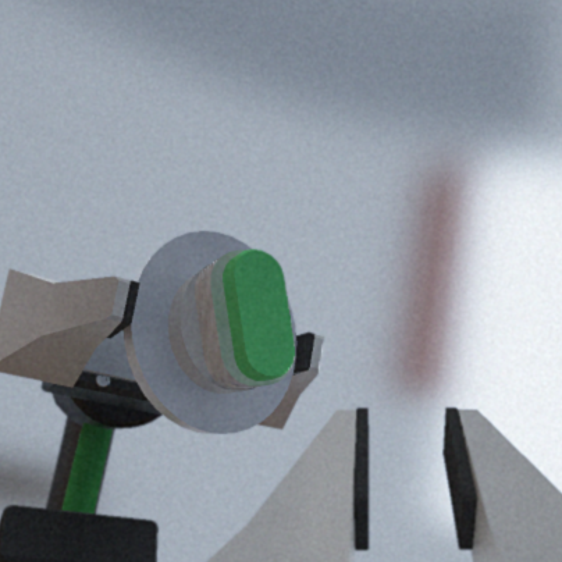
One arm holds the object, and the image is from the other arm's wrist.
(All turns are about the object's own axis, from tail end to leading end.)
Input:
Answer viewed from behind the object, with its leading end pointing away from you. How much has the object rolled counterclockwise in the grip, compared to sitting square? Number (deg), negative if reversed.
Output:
-20

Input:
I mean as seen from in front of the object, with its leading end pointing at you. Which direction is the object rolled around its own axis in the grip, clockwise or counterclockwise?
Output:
Counterclockwise
